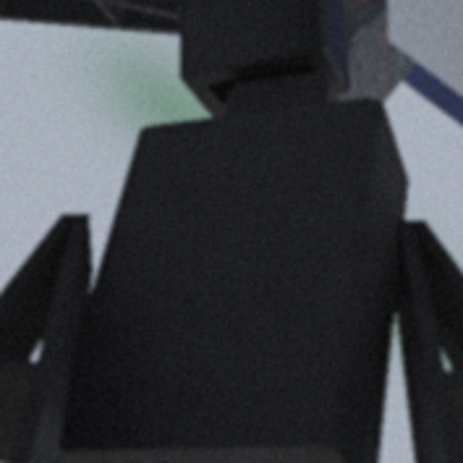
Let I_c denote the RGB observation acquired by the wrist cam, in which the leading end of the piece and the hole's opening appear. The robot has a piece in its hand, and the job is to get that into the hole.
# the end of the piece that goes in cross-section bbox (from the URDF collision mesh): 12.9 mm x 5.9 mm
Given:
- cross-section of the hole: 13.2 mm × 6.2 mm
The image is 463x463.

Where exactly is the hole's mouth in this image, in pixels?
[265, 86]
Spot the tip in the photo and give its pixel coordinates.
[286, 93]
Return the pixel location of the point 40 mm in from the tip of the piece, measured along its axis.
[230, 368]
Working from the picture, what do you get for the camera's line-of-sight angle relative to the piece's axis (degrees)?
44°
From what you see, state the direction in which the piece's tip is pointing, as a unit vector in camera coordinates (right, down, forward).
[0.17, -0.78, 0.60]
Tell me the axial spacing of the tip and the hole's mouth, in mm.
1.3 mm
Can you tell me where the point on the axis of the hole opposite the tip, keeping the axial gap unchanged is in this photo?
[265, 95]
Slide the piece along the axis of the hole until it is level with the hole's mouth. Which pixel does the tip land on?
[286, 84]
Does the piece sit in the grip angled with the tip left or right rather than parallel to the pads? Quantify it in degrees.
Right, 8°
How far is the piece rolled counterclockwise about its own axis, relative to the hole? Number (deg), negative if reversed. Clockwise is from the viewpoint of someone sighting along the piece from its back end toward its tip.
-1
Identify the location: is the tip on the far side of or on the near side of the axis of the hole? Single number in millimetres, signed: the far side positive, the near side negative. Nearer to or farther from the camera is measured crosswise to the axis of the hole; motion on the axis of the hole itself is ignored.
-0.4
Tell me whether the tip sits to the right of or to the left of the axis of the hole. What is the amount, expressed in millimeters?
Right, 2.5 mm
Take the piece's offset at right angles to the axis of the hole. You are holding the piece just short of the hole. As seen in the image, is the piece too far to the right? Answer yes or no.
Yes
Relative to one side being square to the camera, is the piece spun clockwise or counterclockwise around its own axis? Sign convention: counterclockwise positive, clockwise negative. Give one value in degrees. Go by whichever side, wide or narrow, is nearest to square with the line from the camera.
25
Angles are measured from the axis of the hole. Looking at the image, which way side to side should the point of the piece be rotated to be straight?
Left
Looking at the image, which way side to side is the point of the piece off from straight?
Right
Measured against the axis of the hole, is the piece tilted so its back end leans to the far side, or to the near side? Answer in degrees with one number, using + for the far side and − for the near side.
-16
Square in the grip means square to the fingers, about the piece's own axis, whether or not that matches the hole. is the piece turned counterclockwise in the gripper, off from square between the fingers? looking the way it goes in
yes
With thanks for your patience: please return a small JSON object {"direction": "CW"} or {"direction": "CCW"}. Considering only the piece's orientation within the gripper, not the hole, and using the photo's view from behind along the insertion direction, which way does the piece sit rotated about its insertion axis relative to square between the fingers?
{"direction": "CCW"}
